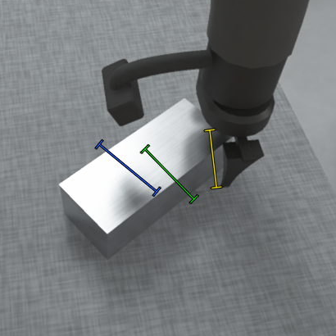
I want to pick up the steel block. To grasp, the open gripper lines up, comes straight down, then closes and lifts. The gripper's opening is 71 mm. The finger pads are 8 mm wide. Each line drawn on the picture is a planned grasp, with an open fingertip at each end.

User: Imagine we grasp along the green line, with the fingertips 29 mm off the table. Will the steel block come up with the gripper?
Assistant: No.
